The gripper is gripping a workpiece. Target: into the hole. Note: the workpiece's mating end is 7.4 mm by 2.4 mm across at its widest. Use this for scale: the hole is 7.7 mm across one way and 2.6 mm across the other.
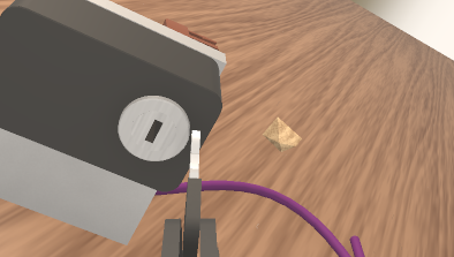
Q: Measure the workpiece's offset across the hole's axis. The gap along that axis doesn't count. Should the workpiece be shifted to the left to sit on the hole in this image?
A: Yes
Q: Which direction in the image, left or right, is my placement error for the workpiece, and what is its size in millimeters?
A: Right, 12 mm
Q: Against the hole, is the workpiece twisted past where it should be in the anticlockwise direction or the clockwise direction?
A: anticlockwise
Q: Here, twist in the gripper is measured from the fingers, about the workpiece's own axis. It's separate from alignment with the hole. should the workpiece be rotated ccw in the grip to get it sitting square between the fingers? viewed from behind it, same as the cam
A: yes
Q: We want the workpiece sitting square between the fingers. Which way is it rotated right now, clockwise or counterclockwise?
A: Right now it's rotated clockwise, by 5°.
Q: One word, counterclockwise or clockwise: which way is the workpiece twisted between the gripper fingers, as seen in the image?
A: clockwise
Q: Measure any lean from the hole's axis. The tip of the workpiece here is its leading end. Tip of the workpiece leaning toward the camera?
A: Yes
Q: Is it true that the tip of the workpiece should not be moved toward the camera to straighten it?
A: Yes
